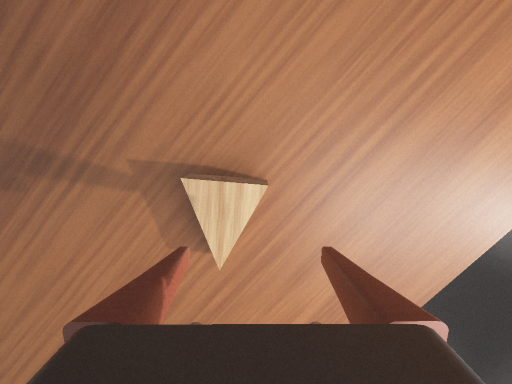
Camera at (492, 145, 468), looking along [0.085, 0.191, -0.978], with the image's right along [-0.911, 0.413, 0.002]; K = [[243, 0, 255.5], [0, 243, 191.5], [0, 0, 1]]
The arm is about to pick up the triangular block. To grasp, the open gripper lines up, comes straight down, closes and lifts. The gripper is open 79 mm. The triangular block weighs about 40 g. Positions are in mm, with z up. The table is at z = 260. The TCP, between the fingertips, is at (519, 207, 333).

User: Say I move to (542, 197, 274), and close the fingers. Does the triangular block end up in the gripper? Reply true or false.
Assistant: true

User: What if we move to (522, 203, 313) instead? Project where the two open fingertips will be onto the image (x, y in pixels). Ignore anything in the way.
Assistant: (191, 238) and (308, 238)

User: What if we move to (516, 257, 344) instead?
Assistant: (228, 332) and (361, 332)
